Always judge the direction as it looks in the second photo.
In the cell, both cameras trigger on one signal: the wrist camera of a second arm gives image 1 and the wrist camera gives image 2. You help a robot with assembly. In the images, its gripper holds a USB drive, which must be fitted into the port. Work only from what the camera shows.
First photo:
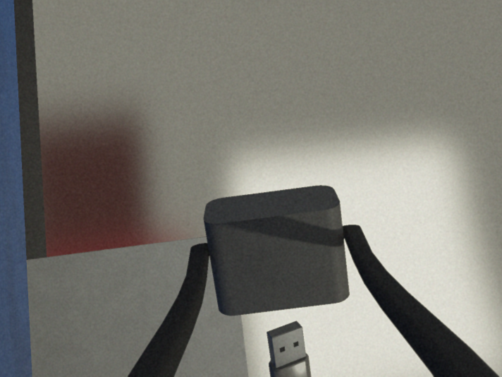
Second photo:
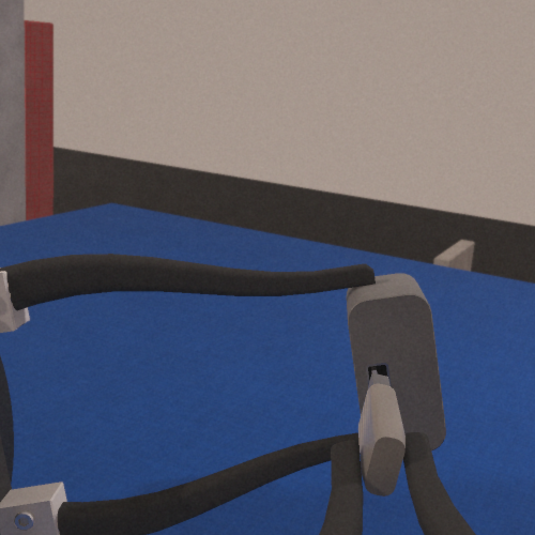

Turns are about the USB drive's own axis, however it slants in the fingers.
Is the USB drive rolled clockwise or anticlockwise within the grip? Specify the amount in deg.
Clockwise, 21.7°
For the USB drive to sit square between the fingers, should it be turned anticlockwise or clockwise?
Anticlockwise
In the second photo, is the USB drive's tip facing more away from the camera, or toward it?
Away
